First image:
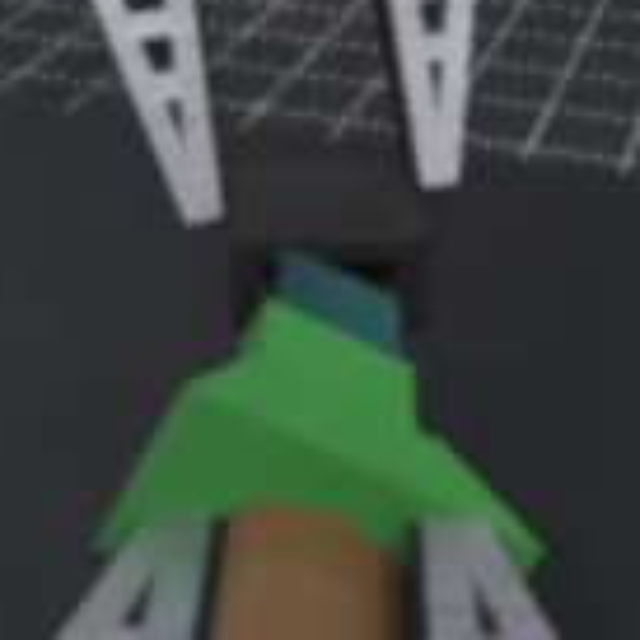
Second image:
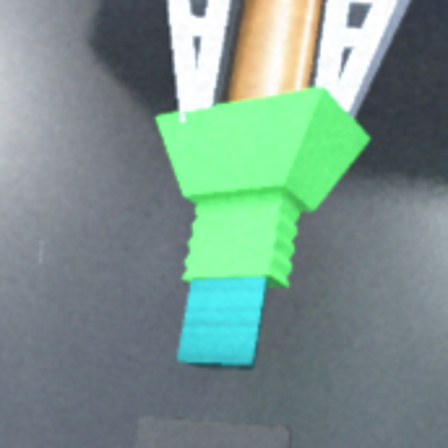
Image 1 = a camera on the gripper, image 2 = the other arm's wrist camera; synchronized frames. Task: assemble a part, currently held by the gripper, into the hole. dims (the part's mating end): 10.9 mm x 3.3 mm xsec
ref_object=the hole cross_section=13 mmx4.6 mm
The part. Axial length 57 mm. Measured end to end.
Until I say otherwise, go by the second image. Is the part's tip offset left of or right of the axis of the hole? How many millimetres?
0 mm
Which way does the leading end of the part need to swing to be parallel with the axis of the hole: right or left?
Right
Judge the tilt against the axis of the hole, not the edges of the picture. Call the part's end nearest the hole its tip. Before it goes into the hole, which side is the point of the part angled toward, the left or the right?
It's angled toward the left.
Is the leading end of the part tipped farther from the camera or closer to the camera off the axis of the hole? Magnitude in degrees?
Closer, 7°
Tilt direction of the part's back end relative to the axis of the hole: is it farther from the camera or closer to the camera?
Farther
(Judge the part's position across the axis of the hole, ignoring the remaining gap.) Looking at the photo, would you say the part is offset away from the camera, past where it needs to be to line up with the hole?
No
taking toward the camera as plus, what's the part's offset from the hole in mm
+3 mm
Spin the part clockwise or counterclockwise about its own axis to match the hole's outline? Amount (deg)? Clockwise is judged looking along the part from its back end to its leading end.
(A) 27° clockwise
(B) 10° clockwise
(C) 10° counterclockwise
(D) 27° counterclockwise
D
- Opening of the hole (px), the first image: (329, 285)
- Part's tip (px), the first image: (331, 285)
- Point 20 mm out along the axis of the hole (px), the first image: (343, 386)
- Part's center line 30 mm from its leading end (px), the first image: (318, 522)
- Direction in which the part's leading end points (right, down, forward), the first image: [0.02, -0.30, 0.95]
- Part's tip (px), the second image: (220, 366)
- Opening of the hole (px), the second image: (218, 421)
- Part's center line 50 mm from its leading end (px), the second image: (280, 14)
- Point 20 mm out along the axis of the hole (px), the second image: (229, 261)
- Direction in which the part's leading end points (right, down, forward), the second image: [-0.16, 0.94, -0.30]
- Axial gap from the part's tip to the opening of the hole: 7 mm
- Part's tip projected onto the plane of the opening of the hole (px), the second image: (216, 421)
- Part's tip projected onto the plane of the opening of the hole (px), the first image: (327, 257)
